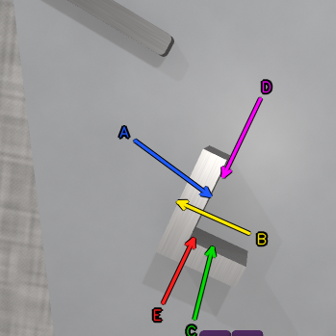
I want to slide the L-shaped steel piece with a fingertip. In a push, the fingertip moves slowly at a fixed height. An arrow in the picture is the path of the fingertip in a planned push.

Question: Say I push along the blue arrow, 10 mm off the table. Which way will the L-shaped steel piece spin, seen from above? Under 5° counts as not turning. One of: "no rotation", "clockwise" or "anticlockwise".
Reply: clockwise
